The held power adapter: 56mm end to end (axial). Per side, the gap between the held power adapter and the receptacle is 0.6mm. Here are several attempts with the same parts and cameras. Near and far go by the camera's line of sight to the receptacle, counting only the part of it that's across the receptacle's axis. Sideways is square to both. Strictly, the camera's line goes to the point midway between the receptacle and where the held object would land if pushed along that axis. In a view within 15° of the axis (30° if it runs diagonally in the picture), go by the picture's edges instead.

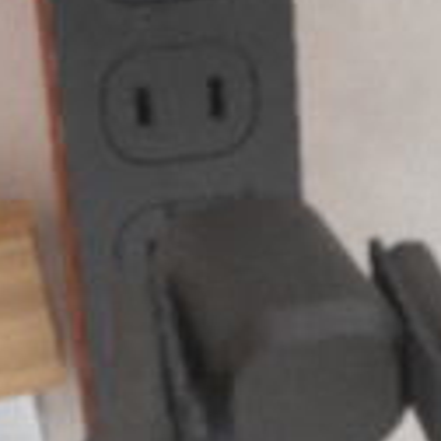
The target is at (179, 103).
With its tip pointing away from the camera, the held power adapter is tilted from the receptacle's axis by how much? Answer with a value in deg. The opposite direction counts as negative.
0
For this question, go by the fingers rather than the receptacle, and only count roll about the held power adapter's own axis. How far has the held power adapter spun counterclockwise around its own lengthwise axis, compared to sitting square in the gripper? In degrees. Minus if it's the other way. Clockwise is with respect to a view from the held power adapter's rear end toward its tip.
0
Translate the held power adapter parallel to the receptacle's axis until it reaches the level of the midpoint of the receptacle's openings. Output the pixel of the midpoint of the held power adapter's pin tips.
(186, 155)

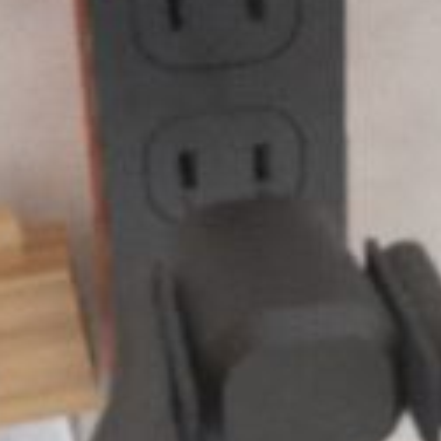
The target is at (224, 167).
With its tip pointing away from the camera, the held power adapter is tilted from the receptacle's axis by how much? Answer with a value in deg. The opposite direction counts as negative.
5
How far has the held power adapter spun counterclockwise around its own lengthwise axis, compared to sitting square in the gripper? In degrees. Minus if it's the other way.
0
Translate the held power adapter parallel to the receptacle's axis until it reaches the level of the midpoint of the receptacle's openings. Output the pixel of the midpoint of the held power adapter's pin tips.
(212, 170)

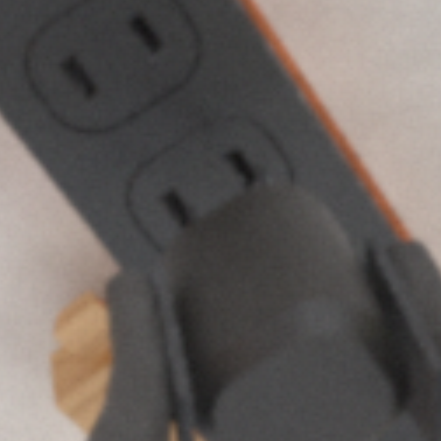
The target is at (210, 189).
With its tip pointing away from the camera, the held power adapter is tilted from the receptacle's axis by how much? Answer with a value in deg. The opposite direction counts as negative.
2
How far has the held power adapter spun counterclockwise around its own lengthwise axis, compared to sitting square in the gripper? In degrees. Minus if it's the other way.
29
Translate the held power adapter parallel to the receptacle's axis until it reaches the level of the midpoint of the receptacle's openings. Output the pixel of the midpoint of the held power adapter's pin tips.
(223, 175)

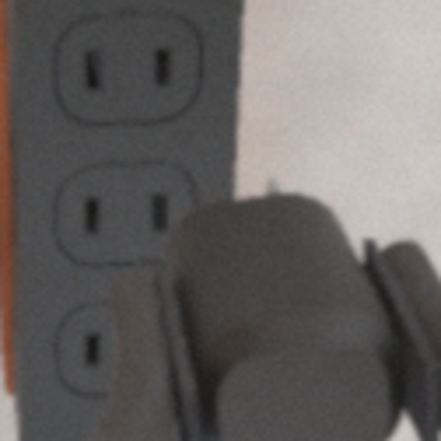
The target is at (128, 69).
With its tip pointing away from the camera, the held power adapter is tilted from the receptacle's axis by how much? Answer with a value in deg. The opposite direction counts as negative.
2
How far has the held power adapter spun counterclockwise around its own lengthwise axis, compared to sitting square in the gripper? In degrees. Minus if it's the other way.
2
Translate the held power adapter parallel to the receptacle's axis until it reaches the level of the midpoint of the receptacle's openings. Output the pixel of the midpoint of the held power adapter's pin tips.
(191, 111)

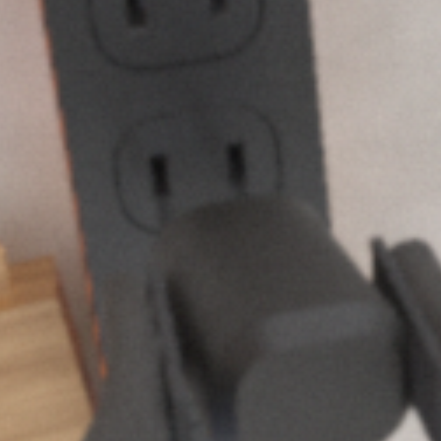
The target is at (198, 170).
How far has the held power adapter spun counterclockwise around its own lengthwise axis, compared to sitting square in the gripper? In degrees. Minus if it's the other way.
0
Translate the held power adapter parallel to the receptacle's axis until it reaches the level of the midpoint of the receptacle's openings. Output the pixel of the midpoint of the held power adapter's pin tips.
(196, 192)

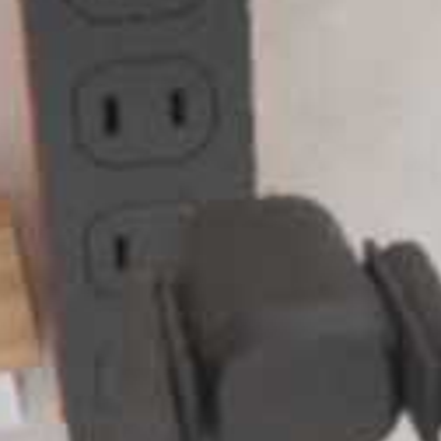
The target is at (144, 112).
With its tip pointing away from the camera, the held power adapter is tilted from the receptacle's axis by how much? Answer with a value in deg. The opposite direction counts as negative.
3
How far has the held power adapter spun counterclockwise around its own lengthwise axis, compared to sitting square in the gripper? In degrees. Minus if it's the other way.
0
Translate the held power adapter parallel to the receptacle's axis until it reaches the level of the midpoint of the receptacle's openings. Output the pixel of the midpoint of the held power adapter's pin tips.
(195, 107)

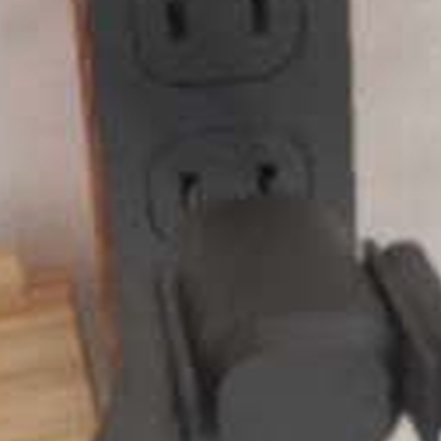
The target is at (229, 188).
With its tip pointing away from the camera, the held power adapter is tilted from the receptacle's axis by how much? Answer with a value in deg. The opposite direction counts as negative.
0
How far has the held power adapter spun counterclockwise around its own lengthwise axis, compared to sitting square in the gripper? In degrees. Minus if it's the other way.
0
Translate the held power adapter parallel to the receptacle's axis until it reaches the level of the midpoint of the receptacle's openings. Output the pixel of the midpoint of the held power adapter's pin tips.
(229, 188)

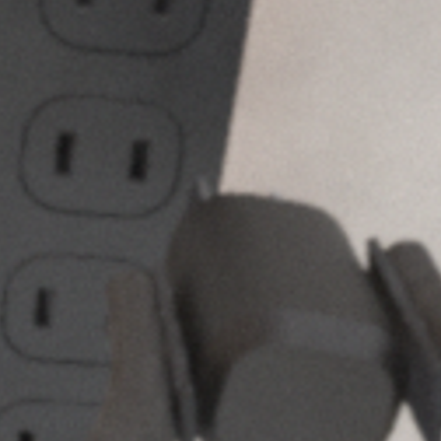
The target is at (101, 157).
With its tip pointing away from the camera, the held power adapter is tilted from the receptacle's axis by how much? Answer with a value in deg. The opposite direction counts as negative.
0
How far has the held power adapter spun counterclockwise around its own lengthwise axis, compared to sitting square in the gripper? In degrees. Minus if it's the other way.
-18
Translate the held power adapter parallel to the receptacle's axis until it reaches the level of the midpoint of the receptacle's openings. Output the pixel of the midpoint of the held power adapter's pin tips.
(222, 167)
